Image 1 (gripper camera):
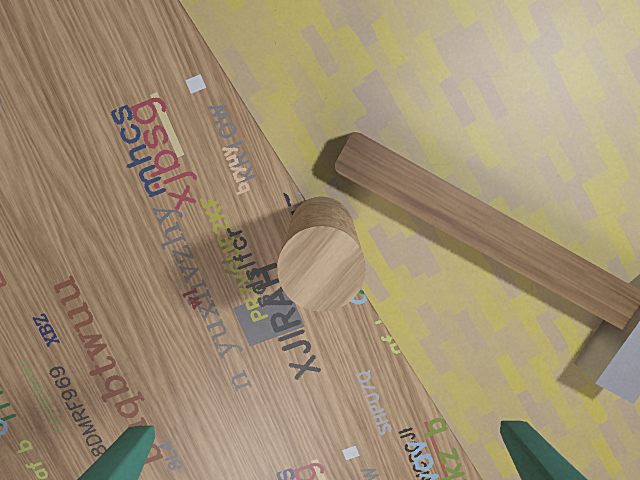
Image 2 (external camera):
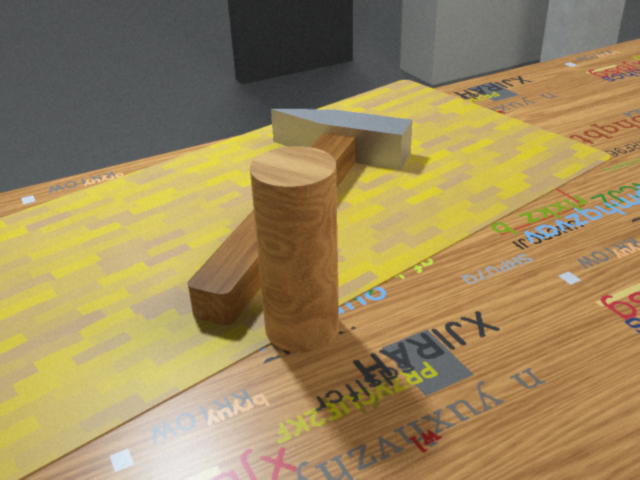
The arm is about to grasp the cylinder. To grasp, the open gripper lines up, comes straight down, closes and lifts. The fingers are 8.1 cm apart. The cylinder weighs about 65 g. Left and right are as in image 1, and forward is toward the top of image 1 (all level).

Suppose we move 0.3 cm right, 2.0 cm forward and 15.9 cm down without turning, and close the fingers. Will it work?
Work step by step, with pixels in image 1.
Open fingertips: [252, 223] and [408, 221]
Their height above the table: 4.6 cm
Way in: clear.
The fingers overlap it by 4.8 cm from their tips.
Width at the pads: 3.6 cm
Once gripped, the pads press on it about 15° from head-on.
Weight: about 65 g
Center of mass: [321, 245], 1.2 cm horizontally from the middle of where it's gripped
The pads can hold that.
Answer: Yes

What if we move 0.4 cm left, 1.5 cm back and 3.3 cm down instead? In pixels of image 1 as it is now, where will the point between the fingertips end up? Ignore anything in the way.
[312, 414]

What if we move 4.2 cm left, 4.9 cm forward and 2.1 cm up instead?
[89, 243]

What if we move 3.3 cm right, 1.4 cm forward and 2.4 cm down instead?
[448, 334]
